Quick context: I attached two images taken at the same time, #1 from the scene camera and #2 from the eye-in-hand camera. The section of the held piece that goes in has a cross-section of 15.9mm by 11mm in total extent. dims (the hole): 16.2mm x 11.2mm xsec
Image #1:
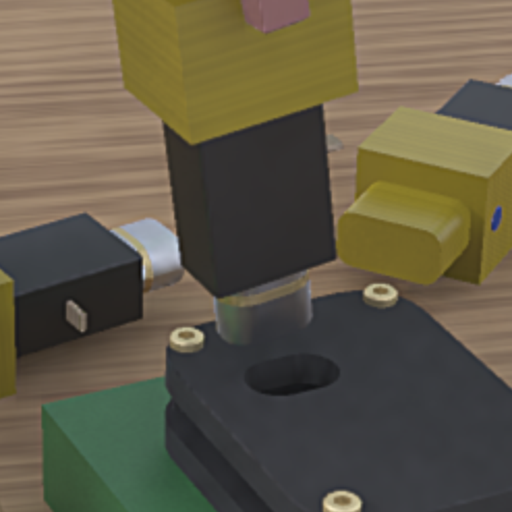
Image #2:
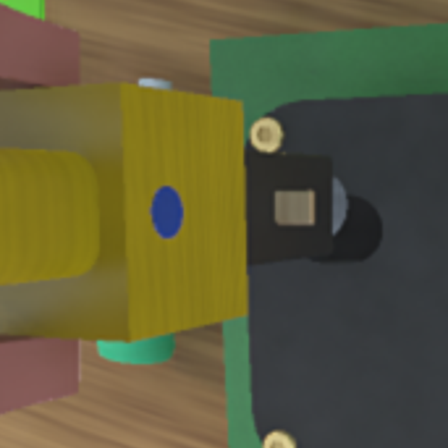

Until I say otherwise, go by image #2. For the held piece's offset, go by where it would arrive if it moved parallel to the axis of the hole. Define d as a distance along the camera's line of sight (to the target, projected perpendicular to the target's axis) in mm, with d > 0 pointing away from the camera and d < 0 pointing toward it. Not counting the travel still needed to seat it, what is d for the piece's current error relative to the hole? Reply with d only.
2
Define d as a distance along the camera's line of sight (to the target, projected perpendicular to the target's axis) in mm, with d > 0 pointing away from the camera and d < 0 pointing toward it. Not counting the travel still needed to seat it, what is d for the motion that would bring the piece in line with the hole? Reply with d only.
-2
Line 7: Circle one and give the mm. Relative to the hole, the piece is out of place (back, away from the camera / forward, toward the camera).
Back, away from the camera, 2 mm
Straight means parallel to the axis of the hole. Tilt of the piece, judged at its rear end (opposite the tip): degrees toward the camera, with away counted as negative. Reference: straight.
-6°
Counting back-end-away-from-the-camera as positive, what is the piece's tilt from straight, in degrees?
6 degrees
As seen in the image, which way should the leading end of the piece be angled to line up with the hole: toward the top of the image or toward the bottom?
top
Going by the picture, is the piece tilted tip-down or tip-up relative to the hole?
tip-down
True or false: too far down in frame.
False
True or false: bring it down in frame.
True
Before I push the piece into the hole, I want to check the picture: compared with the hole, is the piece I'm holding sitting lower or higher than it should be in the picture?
higher
